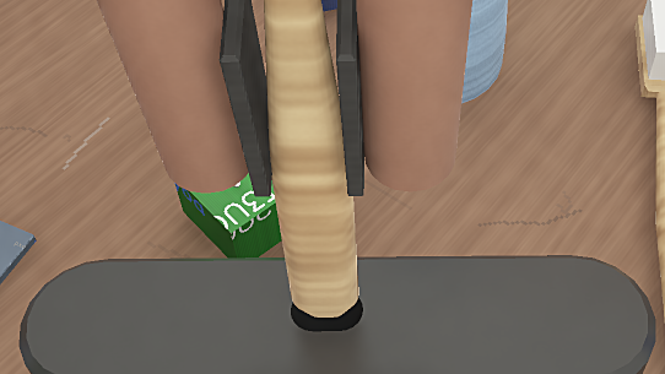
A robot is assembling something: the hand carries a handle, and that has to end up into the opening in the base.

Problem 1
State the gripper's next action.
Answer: It's lined up and straight, so guide it straight in.
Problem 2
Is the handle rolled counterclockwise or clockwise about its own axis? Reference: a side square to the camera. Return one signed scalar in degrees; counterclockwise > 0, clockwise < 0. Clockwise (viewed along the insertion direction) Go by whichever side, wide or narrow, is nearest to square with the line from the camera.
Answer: -7
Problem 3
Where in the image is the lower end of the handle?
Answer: (326, 306)
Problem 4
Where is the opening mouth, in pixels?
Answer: (326, 310)
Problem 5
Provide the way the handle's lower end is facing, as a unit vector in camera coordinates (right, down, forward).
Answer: [0.00, 0.60, 0.80]
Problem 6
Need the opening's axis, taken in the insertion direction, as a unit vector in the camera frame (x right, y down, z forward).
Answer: [0.00, 0.60, 0.80]
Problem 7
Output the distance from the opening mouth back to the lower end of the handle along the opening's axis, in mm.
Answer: 1 mm
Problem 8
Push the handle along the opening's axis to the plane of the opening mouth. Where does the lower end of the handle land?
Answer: (326, 310)
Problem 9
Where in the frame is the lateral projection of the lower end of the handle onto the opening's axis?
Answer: (326, 306)
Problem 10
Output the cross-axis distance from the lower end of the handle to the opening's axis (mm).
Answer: 0 mm
